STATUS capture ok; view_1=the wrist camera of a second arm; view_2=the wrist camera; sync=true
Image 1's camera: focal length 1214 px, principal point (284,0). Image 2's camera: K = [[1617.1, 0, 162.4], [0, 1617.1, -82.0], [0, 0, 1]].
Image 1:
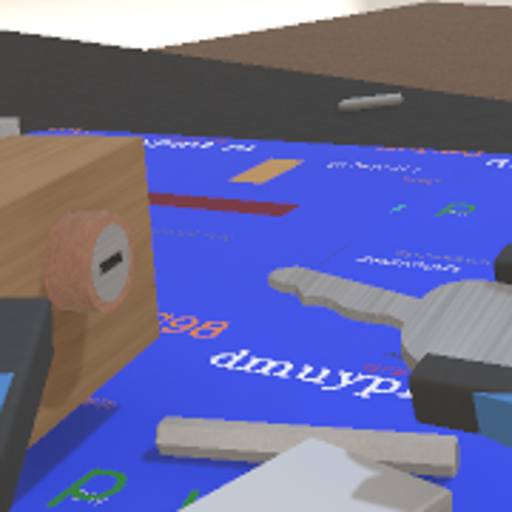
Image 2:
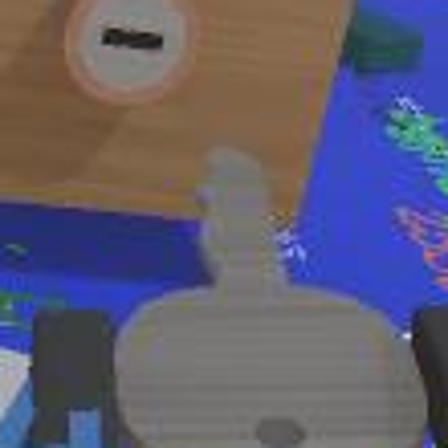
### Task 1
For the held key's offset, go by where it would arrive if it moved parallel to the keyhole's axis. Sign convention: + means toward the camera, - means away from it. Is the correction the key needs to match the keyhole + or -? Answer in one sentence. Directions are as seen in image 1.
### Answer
The correction is +.
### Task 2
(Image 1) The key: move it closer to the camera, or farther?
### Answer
Closer
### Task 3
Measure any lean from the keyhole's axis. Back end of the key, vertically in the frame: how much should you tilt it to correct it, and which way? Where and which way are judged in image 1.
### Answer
10°, up
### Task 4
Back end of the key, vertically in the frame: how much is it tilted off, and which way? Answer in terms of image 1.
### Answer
10°, down
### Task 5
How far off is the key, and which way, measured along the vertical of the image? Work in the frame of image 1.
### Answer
1 mm toward the bottom
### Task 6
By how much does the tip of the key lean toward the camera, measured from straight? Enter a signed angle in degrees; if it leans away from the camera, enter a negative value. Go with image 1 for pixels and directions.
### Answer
-6°
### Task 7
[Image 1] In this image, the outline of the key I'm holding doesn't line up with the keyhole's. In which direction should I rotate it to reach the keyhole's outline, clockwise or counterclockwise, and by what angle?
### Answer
Clockwise, 12°.
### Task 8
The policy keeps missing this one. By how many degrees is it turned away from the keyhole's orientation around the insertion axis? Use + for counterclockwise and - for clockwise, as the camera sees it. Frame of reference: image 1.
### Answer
12°
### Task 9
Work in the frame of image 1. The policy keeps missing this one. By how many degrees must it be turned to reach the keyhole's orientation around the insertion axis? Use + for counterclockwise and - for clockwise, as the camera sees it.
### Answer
-12°
